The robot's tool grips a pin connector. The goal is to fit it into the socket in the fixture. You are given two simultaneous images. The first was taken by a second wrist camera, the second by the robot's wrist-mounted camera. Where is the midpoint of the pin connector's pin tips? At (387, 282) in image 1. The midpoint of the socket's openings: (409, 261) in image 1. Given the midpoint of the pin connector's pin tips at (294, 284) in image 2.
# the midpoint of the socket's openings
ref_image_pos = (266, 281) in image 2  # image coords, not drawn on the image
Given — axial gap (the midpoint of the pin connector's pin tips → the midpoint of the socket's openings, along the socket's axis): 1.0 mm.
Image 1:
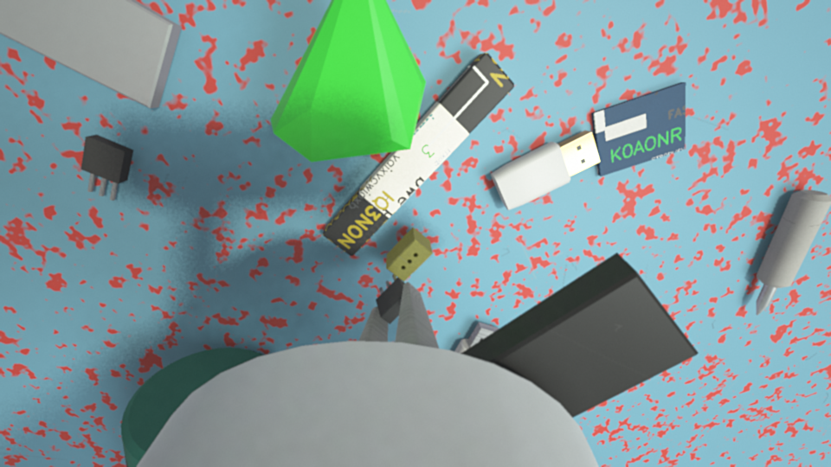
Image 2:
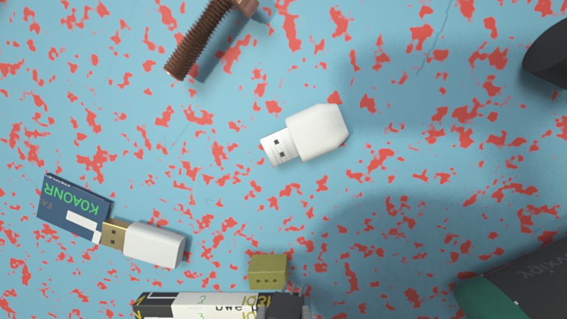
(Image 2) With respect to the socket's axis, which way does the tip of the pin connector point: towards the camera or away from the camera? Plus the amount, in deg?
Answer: away, 1 degree
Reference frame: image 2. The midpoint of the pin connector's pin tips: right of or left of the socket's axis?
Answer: right
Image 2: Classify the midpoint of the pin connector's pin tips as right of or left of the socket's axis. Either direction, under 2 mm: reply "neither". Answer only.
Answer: right
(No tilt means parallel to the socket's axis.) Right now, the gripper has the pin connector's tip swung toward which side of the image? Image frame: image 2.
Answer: Right
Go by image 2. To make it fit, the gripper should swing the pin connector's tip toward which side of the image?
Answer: Left
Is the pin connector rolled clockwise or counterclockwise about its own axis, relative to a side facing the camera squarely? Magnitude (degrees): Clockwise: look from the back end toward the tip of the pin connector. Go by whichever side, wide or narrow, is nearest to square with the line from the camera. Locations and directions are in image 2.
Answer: counterclockwise, 15 degrees
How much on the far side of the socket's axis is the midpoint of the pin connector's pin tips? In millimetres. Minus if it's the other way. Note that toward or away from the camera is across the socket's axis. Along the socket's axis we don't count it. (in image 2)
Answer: -1.3
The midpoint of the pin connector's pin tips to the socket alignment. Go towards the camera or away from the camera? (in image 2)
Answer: away
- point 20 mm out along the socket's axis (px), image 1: (412, 291)
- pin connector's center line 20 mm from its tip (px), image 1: (397, 308)
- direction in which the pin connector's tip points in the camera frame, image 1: [-0.24, -0.30, 0.92]
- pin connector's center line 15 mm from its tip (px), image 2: (284, 313)
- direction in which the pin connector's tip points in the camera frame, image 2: [0.28, -0.19, 0.94]
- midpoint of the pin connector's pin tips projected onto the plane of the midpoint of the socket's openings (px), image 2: (294, 282)
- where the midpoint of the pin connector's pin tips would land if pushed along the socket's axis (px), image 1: (387, 280)
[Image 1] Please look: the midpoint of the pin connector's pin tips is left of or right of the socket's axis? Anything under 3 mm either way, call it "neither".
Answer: left
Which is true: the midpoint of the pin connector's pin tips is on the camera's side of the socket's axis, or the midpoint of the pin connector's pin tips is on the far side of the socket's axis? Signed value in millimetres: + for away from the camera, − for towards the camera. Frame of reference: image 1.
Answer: 8.0
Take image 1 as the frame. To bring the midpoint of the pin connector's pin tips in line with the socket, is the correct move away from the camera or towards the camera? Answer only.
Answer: towards
